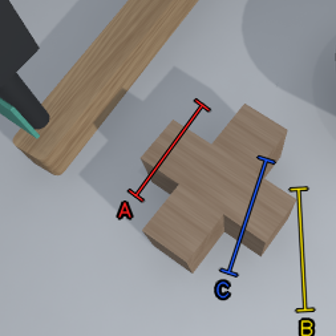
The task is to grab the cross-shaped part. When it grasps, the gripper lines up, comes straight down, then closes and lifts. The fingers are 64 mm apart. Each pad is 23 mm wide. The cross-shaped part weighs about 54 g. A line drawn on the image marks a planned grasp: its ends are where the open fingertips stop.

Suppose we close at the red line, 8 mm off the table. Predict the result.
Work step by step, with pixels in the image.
Open fingertips: [135, 195] and [202, 105]
Way in: clear.
The fingers overlap it by 19 mm from their tips.
Width at the pads: 26 mm
Once gripped, the pads press on it about 5° from head-on.
Weight: about 54 g
Center of mass: [218, 190], 33 mm horizontally from the middle of where it's gripped
The pads can hold that.
Answer: It's held firmly, and lifts cleanly.
